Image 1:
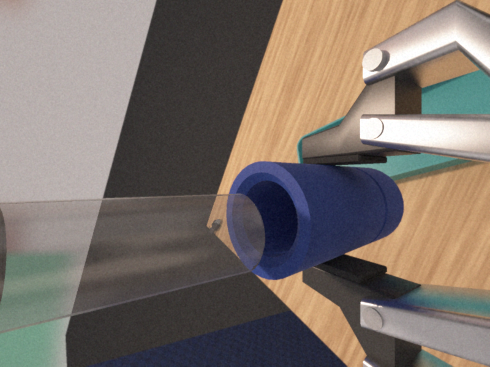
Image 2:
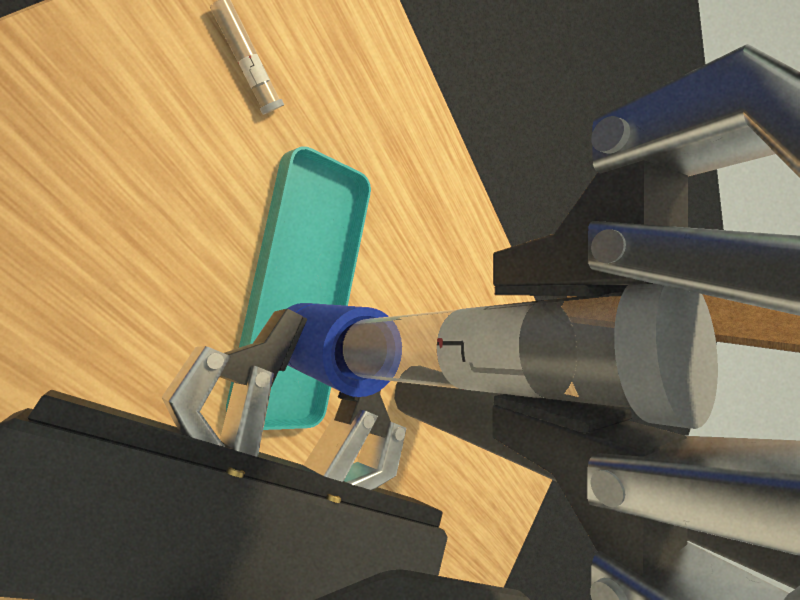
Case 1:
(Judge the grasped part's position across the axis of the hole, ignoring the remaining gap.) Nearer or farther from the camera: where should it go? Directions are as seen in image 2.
farther

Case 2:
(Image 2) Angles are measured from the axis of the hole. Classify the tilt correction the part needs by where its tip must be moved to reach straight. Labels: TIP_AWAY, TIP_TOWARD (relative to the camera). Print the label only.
TIP_AWAY

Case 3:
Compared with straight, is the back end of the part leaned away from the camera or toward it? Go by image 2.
Away from the camera

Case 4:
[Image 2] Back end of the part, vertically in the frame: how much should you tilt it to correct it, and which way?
7°, down

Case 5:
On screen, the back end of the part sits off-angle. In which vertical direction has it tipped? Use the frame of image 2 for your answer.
Up

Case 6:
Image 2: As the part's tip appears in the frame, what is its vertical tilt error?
Tip tilted down

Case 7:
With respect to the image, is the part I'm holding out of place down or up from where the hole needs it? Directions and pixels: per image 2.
up
